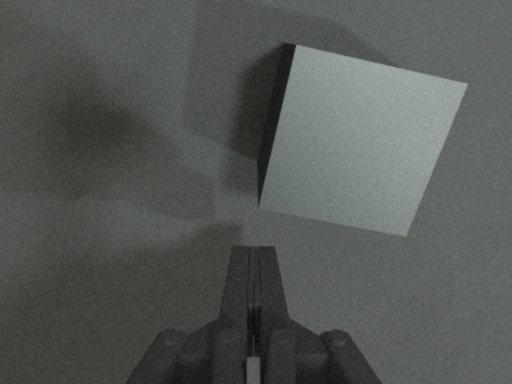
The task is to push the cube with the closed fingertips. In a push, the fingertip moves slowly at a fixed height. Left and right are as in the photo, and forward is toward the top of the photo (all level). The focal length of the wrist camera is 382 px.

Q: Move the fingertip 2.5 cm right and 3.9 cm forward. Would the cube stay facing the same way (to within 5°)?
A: Yes.

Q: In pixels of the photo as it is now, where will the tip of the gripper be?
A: [321, 179]

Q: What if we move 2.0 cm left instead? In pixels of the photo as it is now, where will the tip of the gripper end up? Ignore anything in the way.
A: [204, 270]

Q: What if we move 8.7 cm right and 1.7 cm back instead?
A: [461, 303]

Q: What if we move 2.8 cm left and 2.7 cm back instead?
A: [189, 322]

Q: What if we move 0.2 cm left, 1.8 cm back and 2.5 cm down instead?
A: [248, 271]

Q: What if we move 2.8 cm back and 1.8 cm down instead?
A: [253, 298]
